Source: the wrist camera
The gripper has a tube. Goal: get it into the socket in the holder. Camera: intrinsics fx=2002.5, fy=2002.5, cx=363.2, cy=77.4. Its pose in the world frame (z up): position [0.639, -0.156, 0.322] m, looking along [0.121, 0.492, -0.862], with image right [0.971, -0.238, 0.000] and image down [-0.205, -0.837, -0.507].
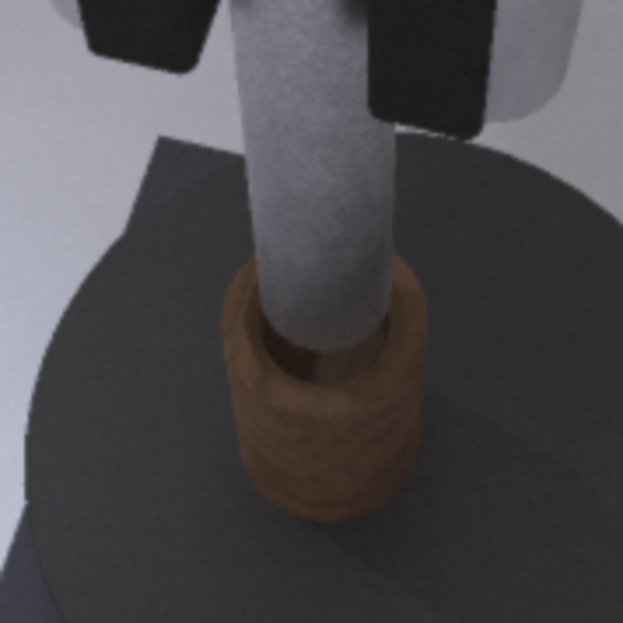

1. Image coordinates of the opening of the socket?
(324, 318)
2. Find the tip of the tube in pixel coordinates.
(325, 290)
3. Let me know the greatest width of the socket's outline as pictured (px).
131
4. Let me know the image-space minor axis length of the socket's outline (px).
120
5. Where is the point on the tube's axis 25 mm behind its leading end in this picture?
(321, 189)
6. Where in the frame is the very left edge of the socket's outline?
(259, 321)
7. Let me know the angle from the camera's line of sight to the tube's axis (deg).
24
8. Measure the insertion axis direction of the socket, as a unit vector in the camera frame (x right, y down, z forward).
[0.00, 0.51, 0.86]
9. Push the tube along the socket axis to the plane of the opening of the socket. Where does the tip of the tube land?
(326, 311)
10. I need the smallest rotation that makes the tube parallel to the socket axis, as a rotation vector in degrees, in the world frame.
[0, 0, 0]
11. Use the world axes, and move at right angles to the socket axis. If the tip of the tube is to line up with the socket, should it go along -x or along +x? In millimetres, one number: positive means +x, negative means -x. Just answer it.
0
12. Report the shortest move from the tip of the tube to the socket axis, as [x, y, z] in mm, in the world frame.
[-0.4, -0.8, 0.0]
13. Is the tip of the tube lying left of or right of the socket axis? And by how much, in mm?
0 mm
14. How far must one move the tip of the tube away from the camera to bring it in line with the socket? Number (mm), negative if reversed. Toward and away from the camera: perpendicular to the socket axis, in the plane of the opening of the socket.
-1
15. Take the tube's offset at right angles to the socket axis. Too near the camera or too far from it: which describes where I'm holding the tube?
Too far from it.
